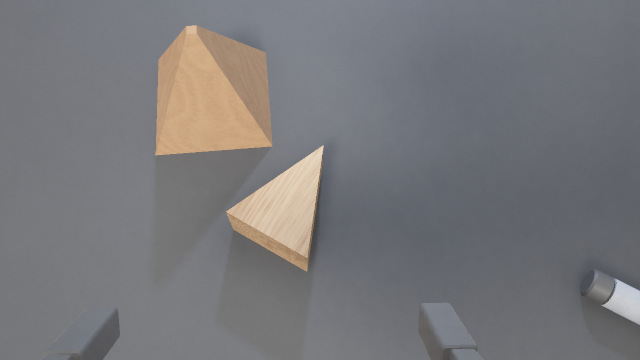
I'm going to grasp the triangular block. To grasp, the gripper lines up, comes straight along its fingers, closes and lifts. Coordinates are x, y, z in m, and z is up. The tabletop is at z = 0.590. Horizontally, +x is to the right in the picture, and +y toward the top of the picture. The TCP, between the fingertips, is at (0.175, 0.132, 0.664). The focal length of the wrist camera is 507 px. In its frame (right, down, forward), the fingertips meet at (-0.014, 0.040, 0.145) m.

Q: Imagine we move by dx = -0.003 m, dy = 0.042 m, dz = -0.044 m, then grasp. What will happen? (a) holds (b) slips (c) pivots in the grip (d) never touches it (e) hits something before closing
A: d
